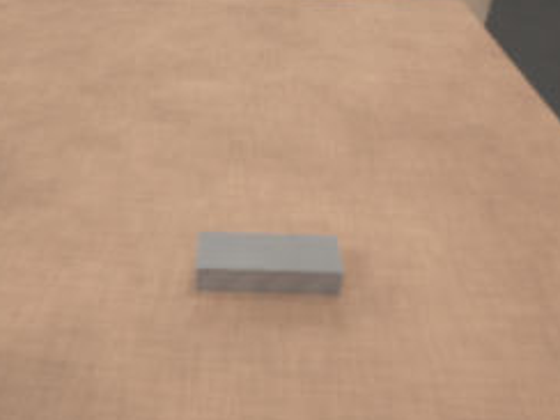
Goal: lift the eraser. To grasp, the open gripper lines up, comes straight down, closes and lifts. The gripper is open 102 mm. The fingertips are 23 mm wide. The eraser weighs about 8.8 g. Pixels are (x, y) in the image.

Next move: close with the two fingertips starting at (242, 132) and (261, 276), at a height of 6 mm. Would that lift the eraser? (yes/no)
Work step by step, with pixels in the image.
Way in: a finger hits the eraser at (299, 271).
Answer: no
